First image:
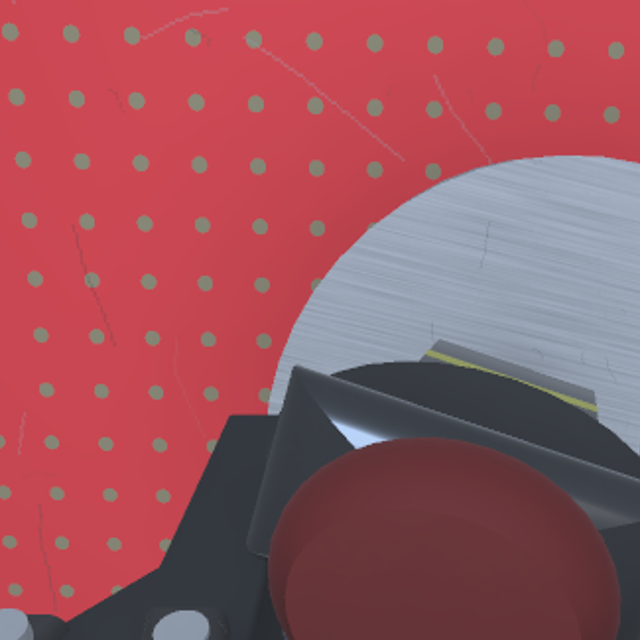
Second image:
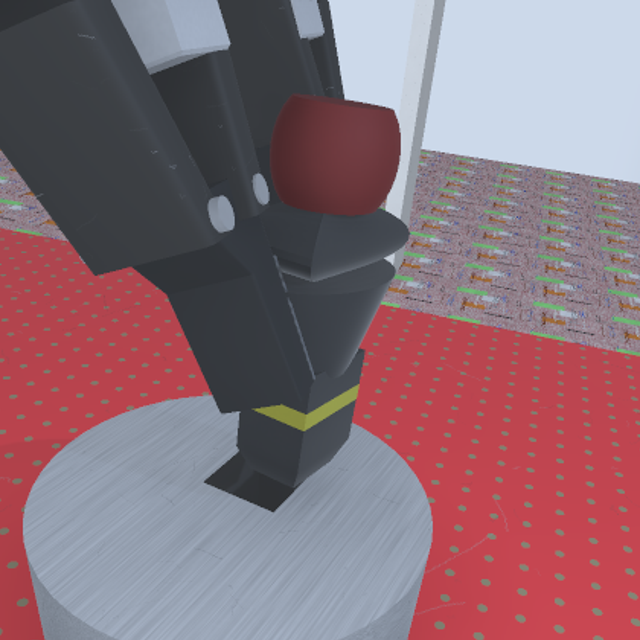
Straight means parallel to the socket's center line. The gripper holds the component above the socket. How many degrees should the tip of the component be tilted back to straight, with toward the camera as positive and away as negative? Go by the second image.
-6°
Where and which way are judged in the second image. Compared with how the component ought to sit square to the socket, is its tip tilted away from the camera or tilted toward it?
Toward it
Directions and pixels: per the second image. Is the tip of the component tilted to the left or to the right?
The tip is tilted to the left.
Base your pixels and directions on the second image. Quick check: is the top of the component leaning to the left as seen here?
No.
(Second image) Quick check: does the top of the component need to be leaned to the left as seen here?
Yes.
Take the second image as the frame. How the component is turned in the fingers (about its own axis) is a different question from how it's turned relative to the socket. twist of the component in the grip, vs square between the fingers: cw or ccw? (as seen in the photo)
cw
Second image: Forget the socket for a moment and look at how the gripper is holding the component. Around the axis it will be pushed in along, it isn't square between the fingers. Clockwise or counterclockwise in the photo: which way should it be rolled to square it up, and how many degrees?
counterclockwise, 17 degrees
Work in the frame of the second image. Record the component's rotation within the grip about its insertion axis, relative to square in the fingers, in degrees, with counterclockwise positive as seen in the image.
-17°
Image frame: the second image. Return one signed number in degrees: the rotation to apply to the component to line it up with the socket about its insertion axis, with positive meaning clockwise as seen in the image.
-4
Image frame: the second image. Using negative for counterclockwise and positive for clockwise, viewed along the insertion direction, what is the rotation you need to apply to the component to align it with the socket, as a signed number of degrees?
-4°
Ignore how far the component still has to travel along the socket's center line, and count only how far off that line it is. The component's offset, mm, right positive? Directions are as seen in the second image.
5.6 mm
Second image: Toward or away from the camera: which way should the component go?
Away from the camera
